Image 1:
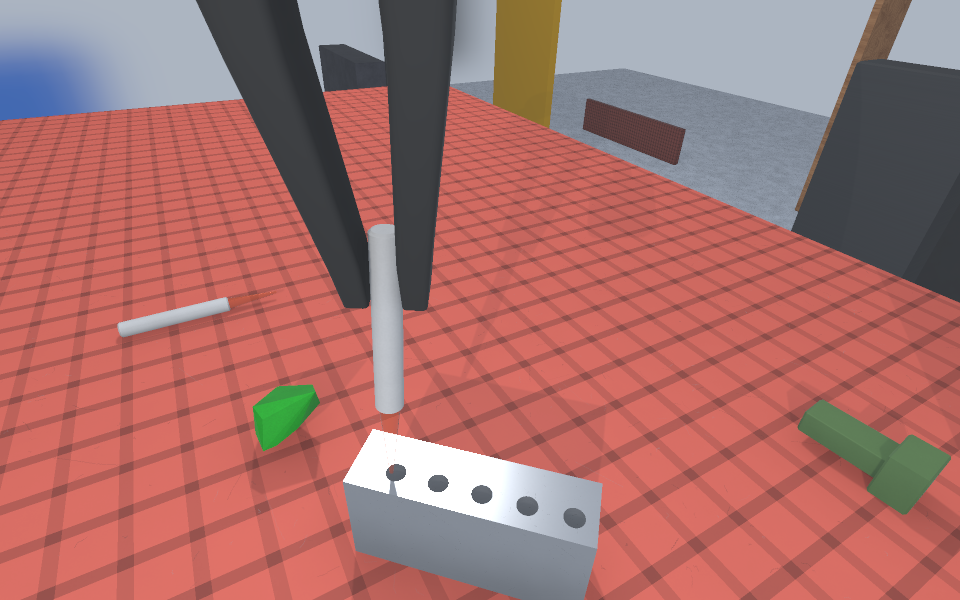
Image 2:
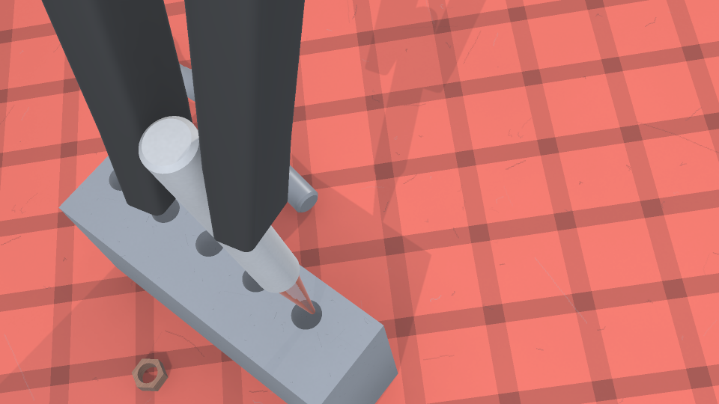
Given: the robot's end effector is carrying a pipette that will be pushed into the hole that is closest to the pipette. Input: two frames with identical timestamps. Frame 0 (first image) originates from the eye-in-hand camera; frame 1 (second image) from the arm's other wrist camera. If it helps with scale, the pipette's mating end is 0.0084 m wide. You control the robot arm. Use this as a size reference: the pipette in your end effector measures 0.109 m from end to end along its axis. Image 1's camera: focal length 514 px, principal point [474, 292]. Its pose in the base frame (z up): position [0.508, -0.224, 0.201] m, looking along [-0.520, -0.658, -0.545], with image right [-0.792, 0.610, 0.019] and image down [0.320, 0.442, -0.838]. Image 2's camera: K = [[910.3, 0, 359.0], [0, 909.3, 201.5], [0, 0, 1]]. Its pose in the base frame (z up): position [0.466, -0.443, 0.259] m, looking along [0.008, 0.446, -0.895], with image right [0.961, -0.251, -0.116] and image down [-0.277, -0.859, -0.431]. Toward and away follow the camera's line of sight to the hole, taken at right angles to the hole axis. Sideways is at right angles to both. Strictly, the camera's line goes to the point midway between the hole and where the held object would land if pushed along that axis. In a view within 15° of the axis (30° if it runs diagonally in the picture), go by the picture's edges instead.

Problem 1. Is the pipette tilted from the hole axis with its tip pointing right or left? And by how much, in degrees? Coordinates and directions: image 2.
Right, 4.8°
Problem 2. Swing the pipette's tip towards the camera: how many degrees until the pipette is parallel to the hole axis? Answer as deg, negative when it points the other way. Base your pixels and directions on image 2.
1.2
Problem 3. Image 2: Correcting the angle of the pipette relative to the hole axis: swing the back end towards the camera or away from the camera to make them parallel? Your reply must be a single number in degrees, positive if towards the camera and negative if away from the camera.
-1.2
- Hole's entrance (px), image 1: [396, 472]
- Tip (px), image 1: [391, 472]
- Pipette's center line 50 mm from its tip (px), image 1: [388, 376]
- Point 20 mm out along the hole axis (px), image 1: [392, 440]
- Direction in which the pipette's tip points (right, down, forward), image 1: [-0.06, 0.88, 0.48]
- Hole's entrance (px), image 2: [306, 314]
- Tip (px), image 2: [312, 311]
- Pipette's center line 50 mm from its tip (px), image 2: [262, 253]
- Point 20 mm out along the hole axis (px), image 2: [293, 290]
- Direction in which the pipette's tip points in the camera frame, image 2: [0.18, 0.37, 0.91]
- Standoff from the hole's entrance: 2 mm
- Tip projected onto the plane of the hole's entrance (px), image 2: [313, 313]
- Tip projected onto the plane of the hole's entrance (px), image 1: [391, 474]
